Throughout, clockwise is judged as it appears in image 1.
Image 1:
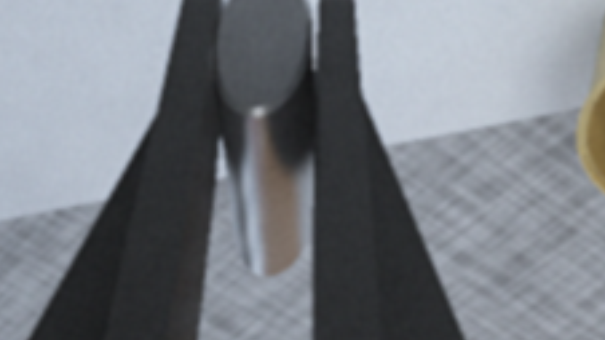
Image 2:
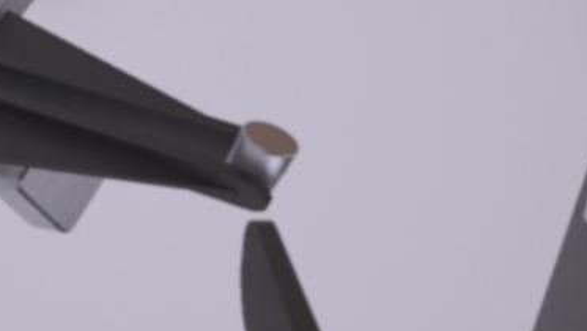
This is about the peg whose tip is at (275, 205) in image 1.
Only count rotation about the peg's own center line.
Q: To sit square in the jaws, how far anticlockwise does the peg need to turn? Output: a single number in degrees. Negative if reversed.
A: 4
